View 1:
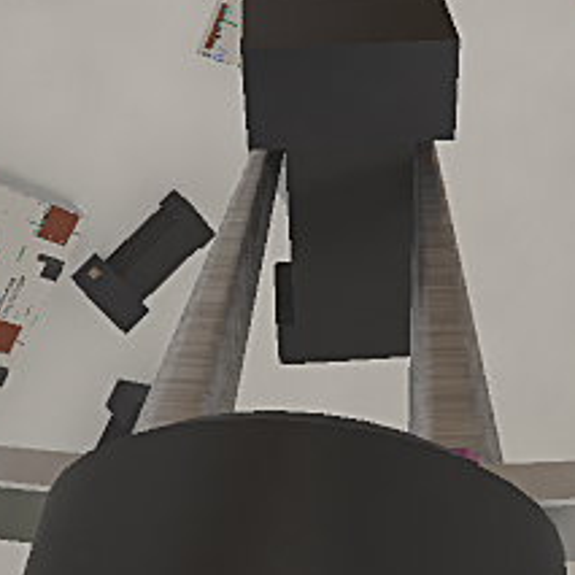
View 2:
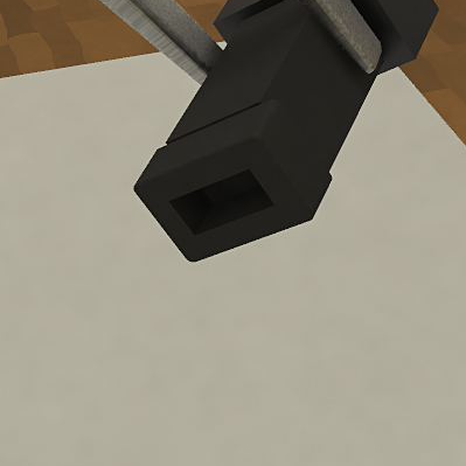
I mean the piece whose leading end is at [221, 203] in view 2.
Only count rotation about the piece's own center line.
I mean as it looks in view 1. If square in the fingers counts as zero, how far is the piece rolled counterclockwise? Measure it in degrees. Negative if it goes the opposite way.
8
